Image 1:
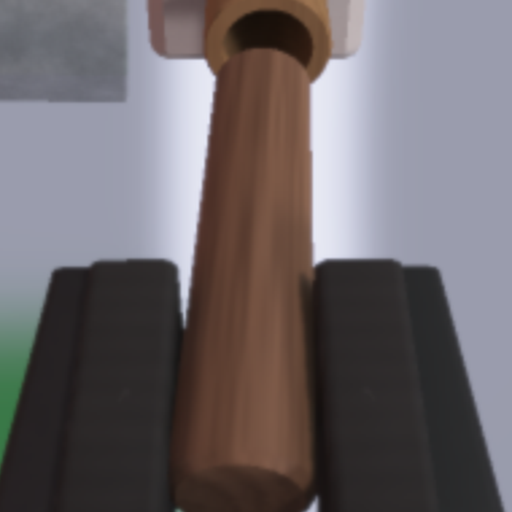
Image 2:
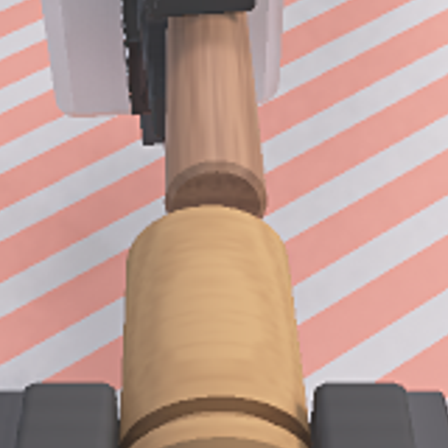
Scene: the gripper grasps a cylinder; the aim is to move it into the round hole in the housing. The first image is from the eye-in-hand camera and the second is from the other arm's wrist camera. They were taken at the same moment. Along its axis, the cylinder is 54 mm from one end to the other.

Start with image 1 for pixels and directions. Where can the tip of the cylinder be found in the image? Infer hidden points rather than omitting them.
[262, 85]

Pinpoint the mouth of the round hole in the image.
[267, 49]

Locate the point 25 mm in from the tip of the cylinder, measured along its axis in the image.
[254, 230]

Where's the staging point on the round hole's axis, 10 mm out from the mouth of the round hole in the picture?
[269, 94]

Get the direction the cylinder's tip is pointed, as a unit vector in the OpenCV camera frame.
[0.03, -0.66, 0.75]

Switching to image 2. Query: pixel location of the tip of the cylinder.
[216, 207]

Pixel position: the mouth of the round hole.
[207, 264]

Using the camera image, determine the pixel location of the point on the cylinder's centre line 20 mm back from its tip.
[211, 108]

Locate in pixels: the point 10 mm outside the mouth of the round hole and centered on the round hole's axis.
[204, 201]

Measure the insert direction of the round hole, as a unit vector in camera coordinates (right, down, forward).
[0.04, 0.73, -0.69]

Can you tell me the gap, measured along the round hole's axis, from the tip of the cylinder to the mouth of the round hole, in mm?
9.9

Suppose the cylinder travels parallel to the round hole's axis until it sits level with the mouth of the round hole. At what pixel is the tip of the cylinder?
[219, 269]

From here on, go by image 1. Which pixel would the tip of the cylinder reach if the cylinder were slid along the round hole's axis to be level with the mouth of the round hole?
[261, 40]

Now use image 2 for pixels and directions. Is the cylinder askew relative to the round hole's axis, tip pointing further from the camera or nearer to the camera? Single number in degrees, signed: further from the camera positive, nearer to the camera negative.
-3

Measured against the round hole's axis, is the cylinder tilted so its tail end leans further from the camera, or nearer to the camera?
further

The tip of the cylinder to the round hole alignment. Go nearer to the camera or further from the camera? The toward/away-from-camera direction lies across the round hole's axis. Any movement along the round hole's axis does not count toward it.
nearer

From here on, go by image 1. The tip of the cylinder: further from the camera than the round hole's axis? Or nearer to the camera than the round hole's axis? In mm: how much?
1.3 mm nearer

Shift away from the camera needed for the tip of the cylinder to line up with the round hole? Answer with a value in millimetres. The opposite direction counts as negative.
+1.3
